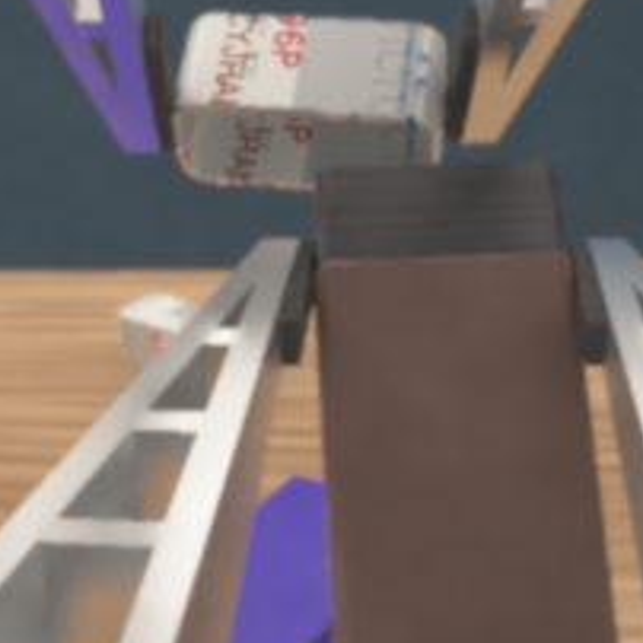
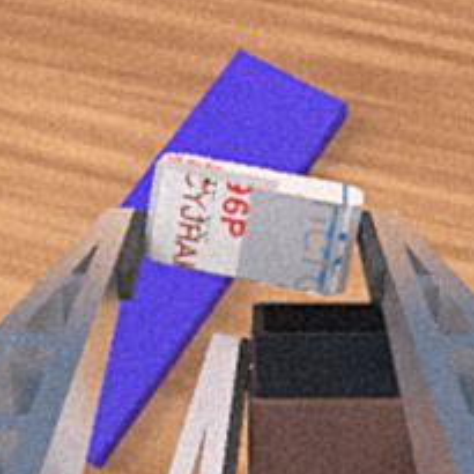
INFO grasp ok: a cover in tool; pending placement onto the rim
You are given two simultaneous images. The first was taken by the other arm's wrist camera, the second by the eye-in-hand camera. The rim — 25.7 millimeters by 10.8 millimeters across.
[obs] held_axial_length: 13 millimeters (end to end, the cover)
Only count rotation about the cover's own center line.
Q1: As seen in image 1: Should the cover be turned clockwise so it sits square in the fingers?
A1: Yes

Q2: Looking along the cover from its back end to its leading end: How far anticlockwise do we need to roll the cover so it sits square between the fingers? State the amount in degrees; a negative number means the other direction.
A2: 4.9

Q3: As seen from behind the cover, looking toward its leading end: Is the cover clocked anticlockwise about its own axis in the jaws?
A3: No
